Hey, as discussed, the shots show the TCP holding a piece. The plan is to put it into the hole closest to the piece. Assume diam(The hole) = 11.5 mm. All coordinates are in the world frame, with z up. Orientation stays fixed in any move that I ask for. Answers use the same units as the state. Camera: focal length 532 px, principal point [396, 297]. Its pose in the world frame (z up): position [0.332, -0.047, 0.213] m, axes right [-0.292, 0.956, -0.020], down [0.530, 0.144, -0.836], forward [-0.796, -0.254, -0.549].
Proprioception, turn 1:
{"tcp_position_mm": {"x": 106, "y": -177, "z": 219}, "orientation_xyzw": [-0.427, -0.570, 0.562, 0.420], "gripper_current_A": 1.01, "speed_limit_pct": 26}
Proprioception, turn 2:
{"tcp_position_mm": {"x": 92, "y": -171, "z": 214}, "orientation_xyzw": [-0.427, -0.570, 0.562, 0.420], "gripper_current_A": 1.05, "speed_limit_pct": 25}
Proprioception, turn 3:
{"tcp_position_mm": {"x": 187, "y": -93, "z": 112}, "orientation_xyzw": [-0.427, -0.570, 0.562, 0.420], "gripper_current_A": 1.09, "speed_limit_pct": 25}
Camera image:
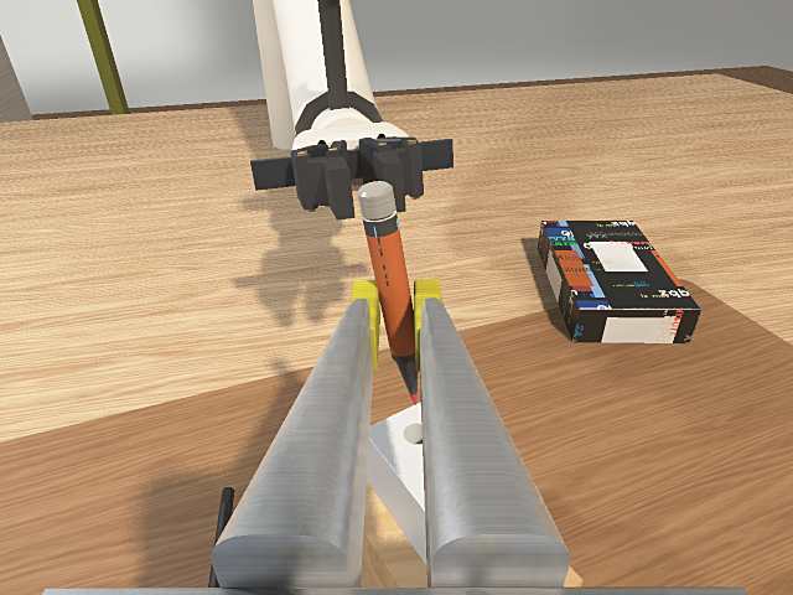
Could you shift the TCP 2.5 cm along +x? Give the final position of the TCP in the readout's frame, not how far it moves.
{"x": 212, "y": -93, "z": 112}
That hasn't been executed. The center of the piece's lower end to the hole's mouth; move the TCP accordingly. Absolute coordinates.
{"x": 185, "y": -93, "z": 93}
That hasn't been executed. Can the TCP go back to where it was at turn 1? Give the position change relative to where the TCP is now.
{"x": -81, "y": -84, "z": 107}
